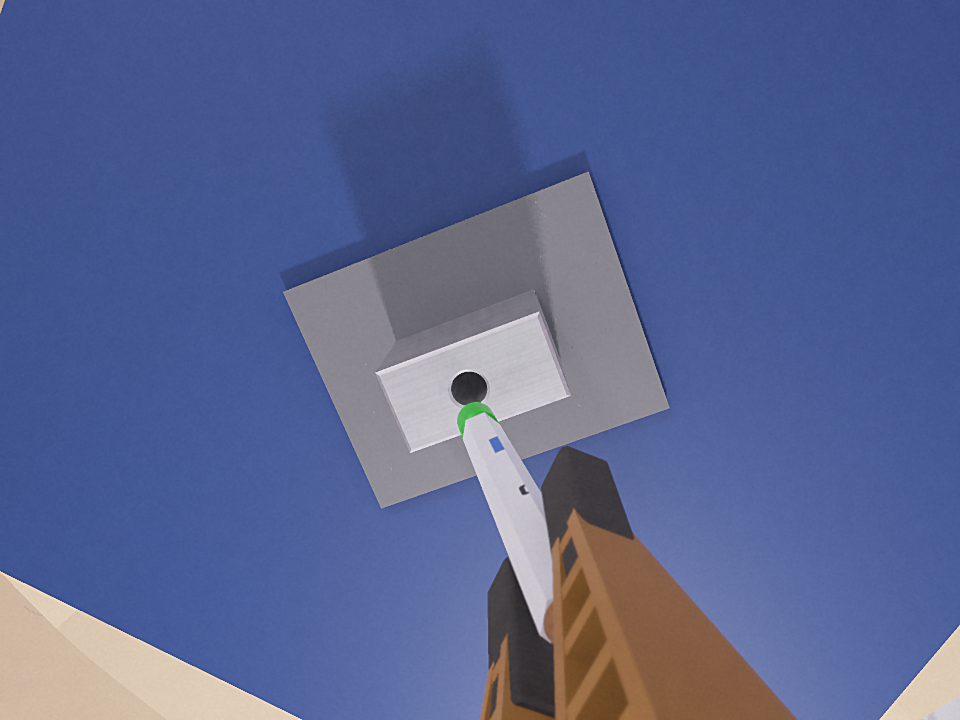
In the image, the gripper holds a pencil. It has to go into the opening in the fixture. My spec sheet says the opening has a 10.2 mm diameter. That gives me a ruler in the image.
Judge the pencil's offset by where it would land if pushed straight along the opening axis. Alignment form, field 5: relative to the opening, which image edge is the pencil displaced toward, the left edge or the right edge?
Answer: Right edge
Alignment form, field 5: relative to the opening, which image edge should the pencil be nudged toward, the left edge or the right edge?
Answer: Left edge
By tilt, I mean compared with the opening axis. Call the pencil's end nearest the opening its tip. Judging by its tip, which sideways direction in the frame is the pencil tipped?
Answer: Left
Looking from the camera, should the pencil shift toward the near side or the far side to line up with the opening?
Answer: Near side
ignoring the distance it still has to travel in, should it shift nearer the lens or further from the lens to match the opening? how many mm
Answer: nearer the lens, 0.8 mm
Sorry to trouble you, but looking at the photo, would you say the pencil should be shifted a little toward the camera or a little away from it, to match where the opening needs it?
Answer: toward
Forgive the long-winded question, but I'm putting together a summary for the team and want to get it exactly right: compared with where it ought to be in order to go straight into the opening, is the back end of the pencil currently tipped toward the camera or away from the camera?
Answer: Toward
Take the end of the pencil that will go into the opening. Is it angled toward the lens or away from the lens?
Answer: Away from the lens
